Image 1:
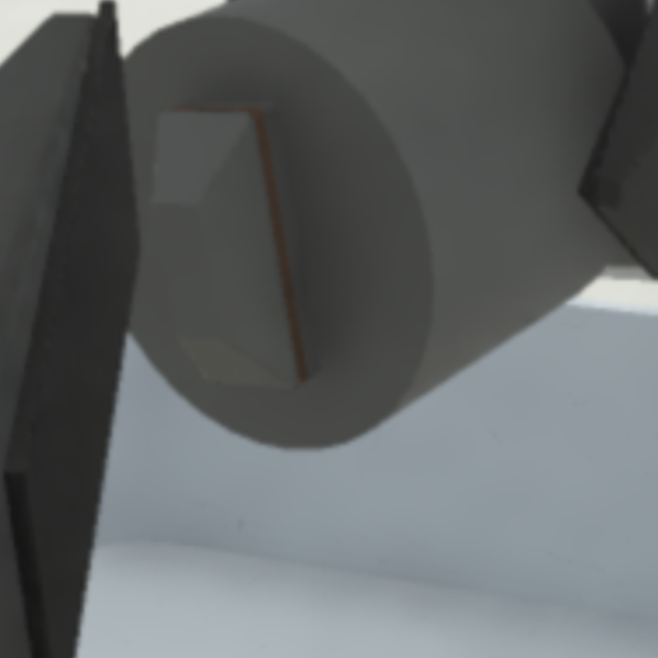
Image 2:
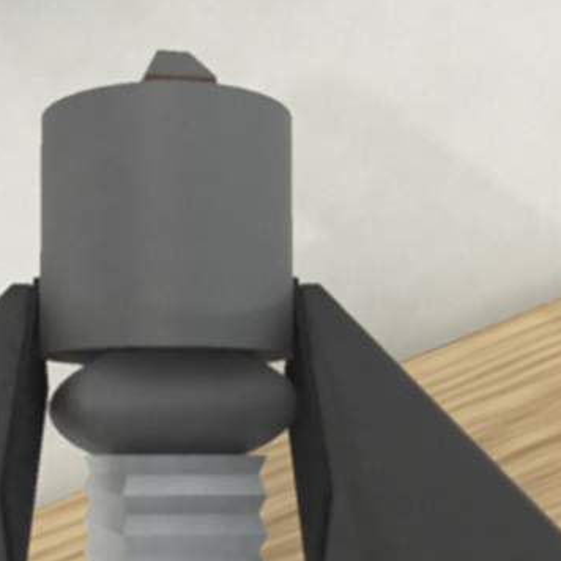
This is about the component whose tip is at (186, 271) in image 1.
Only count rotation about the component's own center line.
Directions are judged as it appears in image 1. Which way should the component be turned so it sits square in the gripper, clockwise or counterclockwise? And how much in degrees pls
Clockwise, 11 degrees
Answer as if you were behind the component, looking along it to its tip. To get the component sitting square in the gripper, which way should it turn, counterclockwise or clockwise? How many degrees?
Counterclockwise, 11 degrees
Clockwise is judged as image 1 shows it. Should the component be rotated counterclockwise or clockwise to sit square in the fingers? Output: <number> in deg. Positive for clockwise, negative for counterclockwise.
11
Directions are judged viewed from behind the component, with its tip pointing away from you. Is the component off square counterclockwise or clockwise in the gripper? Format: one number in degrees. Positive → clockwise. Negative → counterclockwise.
11
